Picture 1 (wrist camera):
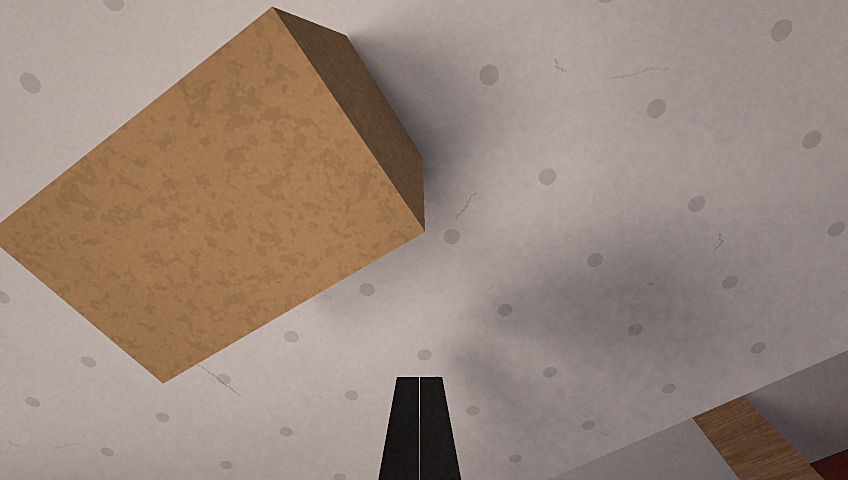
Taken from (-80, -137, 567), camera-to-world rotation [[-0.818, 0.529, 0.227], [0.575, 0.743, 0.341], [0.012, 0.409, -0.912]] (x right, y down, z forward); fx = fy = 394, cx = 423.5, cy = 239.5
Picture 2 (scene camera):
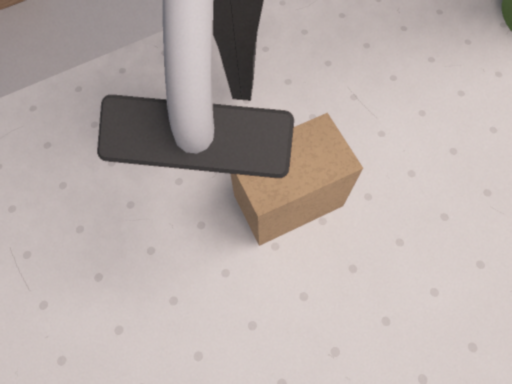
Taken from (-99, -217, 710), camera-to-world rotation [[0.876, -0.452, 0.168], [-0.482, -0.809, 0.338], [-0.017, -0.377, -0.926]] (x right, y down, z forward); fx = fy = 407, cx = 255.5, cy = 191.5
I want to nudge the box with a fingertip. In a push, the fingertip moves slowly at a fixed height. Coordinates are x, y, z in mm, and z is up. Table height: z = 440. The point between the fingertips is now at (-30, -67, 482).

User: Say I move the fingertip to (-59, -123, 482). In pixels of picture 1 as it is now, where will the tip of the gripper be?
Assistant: (377, 178)

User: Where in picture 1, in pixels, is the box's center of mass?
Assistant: (267, 184)

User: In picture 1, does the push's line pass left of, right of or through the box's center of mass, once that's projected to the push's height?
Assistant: Right of it

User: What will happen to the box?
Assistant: It slides, and turns counterclockwise by about 25° (seen from above).
